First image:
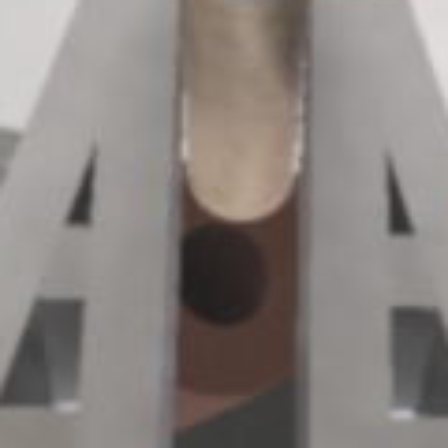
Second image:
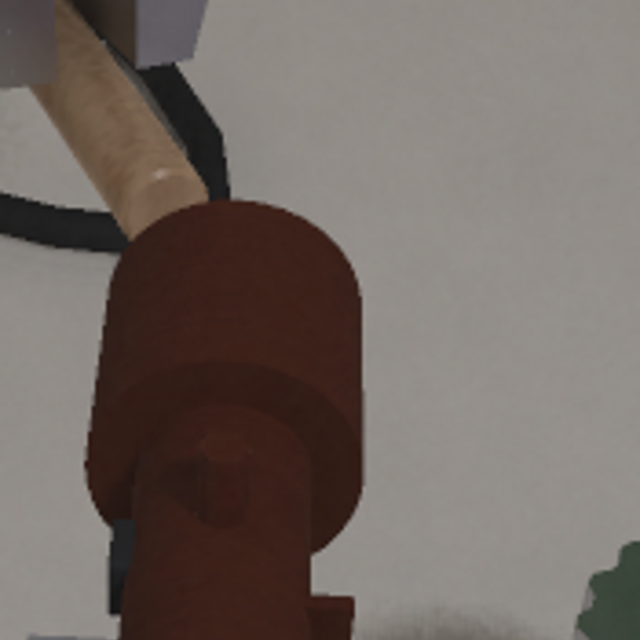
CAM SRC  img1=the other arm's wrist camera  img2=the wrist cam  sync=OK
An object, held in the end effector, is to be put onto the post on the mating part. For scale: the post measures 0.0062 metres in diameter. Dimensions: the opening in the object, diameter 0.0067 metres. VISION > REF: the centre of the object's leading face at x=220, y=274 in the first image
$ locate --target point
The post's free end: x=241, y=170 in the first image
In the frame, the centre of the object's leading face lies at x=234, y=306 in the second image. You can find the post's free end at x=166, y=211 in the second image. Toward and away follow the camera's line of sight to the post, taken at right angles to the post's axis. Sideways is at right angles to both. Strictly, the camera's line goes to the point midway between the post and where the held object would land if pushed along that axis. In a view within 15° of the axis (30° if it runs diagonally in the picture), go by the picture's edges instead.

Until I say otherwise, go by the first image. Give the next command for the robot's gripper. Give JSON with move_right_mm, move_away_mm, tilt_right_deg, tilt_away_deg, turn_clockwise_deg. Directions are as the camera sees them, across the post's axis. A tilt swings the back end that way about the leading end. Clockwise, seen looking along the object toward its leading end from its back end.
{"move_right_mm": 1.2, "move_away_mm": 2.1, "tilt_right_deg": 24, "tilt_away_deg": -1, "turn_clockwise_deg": 0}
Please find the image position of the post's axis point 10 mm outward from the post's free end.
x=239, y=222
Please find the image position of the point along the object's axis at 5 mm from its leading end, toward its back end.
x=188, y=292
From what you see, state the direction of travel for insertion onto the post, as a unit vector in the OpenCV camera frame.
[0.01, -0.42, -0.91]
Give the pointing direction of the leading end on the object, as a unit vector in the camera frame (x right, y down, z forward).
[0.42, -0.37, -0.83]
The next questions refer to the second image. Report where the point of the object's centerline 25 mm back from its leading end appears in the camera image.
x=217, y=583
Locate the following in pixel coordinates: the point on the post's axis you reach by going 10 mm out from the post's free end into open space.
x=223, y=294
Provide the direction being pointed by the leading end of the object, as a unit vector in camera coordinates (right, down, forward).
[0.05, -0.67, 0.74]
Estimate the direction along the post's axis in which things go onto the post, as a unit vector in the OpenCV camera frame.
[-0.36, -0.63, 0.69]
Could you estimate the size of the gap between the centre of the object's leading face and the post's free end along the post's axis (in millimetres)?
14 mm
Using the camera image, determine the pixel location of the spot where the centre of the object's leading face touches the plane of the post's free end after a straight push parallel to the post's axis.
x=151, y=187
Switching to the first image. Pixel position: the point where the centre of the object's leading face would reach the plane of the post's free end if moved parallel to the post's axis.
x=220, y=205
